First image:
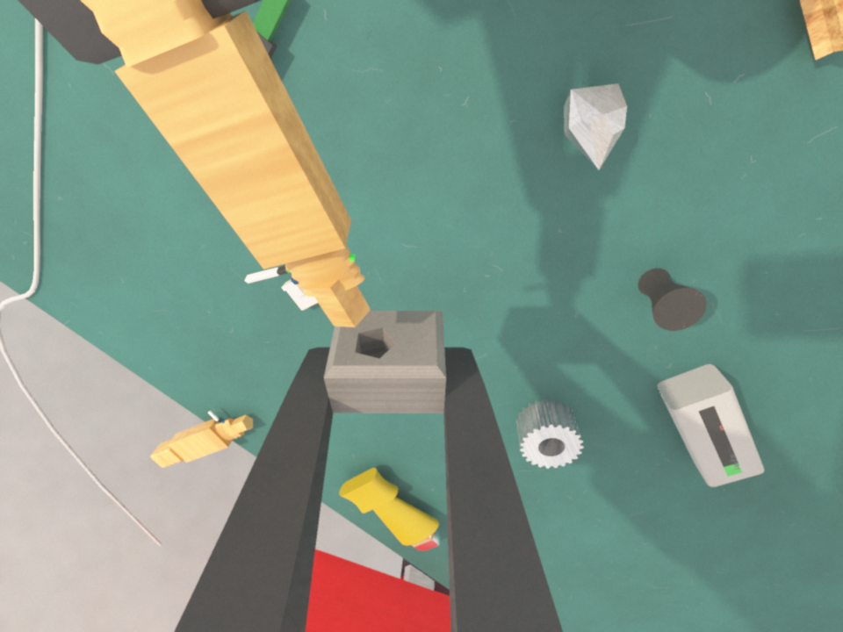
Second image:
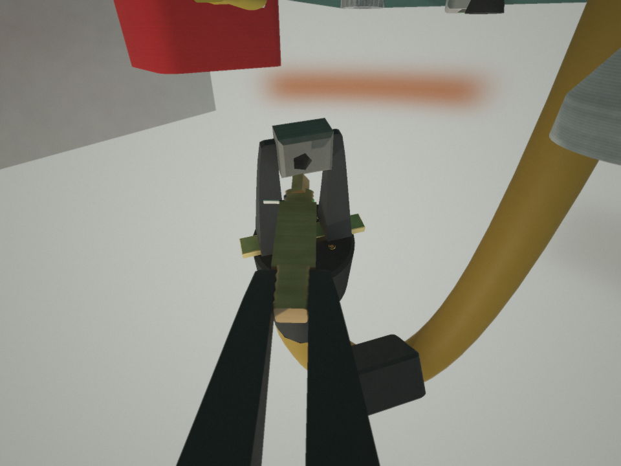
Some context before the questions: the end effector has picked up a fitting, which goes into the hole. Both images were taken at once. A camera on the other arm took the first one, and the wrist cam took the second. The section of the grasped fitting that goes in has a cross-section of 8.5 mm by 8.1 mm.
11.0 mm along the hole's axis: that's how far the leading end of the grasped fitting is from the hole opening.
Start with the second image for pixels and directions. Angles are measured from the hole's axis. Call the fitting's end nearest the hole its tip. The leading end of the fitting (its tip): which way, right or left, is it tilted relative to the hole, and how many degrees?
Right, 17°

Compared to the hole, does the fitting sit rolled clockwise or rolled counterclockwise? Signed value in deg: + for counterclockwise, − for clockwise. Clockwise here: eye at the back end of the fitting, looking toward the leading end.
0

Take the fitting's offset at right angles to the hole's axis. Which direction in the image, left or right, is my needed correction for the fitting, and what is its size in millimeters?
Right, 4.3 mm

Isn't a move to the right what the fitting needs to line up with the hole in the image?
Yes
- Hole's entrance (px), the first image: [374, 342]
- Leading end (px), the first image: [351, 314]
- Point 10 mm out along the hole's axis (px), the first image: [370, 311]
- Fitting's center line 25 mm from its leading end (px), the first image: [292, 218]
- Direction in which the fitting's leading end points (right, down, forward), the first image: [0.30, 0.66, 0.69]
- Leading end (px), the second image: [300, 179]
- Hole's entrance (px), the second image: [302, 162]
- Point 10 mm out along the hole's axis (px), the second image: [307, 173]
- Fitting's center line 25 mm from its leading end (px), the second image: [297, 218]
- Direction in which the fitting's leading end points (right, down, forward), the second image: [0.02, -0.76, 0.65]
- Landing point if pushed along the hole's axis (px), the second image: [294, 166]
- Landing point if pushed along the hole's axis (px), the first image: [357, 348]
